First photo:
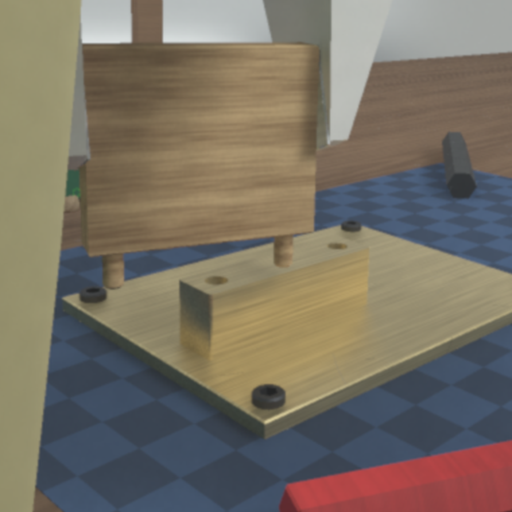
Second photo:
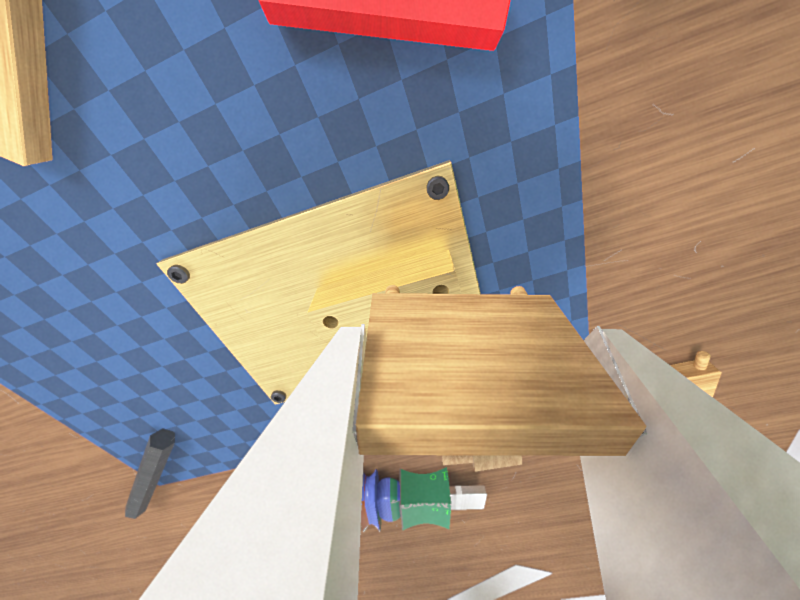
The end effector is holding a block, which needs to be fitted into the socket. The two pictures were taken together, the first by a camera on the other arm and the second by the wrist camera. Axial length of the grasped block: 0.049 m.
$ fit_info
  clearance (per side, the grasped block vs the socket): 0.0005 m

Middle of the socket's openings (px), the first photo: [280, 262]
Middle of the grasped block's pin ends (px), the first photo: [202, 275]
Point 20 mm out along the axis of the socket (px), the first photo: [282, 178]
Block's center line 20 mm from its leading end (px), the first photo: [201, 184]
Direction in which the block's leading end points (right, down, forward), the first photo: [-0.03, 0.97, 0.23]
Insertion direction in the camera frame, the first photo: [-0.03, 0.97, 0.23]
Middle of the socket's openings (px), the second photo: [383, 307]
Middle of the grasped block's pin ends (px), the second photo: [454, 290]
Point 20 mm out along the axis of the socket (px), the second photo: [381, 351]
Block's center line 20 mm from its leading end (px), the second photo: [467, 333]
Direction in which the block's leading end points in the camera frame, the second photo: [0.00, -0.55, 0.83]
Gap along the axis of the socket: 2.3 mm
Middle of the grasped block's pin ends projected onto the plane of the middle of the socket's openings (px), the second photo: [453, 286]
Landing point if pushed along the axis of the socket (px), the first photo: [202, 285]
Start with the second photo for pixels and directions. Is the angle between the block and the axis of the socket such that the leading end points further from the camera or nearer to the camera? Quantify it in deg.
0°
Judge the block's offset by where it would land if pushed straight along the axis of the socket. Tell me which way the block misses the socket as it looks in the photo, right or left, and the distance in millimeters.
Right, 22.1 millimeters
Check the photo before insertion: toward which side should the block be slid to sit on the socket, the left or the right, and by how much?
The left, 22.1 mm
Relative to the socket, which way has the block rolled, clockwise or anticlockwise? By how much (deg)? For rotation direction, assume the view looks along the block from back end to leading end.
19° clockwise
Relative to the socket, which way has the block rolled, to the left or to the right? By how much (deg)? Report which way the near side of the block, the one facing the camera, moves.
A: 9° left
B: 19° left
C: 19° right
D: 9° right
C
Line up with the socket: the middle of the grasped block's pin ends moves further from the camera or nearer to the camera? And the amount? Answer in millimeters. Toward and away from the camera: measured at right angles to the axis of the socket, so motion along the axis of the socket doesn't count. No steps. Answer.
5.3 mm further
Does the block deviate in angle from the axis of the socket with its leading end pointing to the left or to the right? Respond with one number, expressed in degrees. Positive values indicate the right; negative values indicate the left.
0
